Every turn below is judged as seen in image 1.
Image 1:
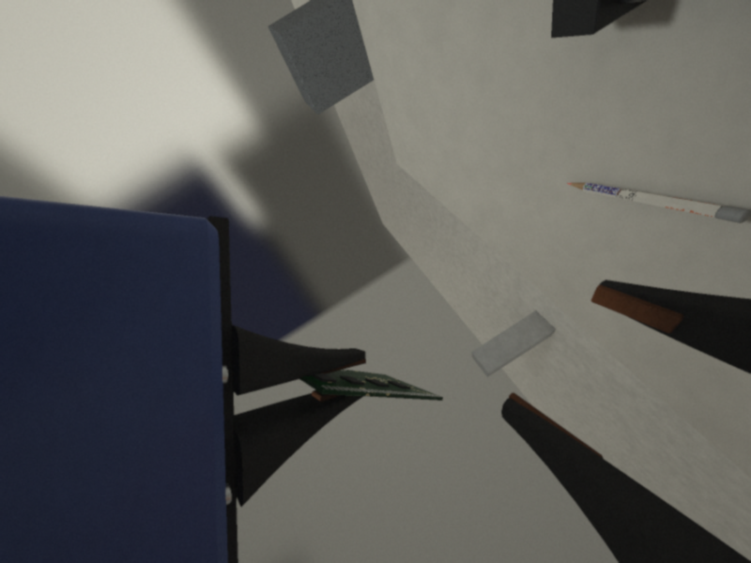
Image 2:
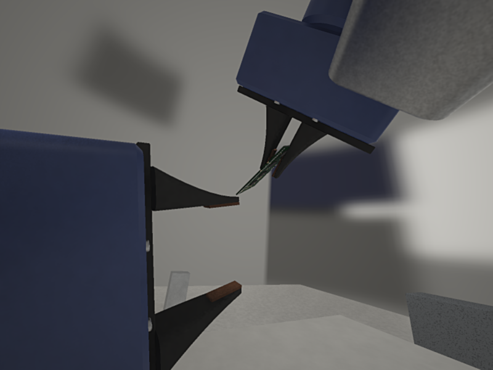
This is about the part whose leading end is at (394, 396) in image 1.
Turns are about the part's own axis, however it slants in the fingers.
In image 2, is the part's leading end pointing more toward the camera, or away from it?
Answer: Toward
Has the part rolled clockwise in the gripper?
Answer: Yes
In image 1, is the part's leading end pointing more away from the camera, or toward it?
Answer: Toward
